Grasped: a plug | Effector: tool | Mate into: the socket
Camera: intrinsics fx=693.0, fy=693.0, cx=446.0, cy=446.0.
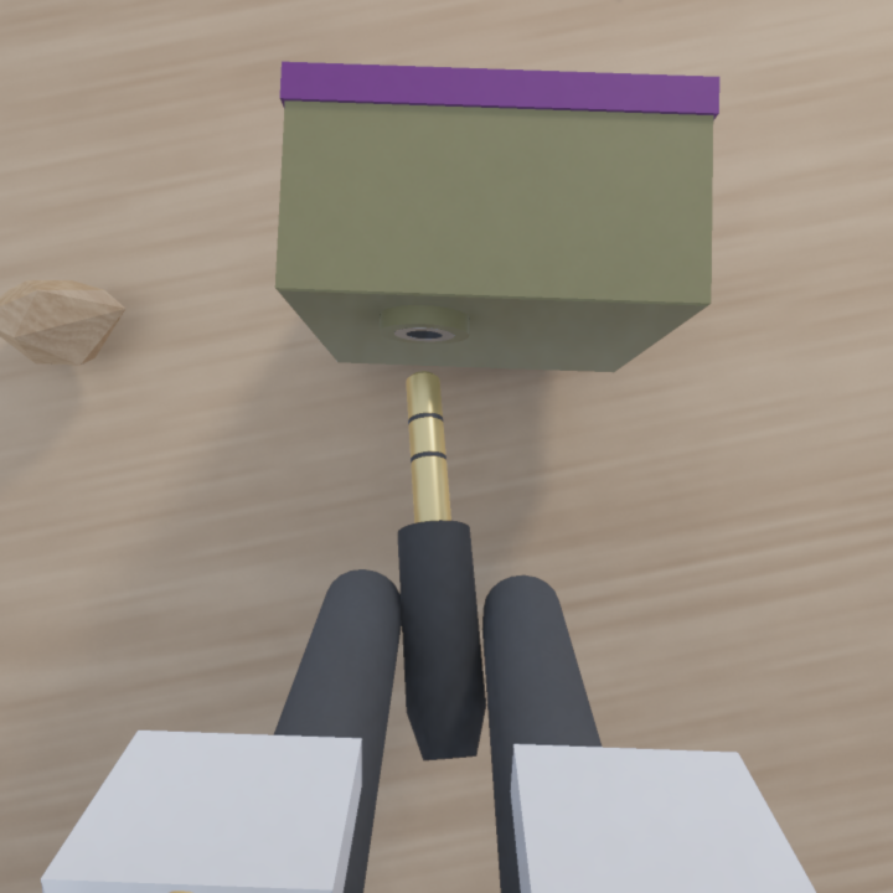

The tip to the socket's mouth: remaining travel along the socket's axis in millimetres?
8 mm
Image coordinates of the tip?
(422, 377)
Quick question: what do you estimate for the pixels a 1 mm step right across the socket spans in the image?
5.3
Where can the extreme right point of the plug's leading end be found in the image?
(434, 376)
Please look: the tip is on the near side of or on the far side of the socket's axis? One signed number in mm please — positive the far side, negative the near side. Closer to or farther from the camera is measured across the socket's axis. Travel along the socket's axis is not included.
0
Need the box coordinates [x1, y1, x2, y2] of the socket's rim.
[405, 330, 442, 338]
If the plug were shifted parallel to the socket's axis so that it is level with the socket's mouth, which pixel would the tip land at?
(424, 334)
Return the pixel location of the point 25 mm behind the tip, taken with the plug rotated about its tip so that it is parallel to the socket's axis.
(417, 510)
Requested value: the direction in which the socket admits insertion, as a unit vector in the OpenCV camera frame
[0.04, -1.00, 0.06]
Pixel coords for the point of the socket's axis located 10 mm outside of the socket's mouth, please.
(422, 387)
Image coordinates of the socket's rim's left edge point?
(405, 333)
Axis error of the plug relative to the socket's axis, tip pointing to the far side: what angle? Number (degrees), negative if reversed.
20
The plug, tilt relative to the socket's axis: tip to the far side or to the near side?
Far side
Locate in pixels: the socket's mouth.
(424, 334)
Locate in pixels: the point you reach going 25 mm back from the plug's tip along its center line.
(431, 503)
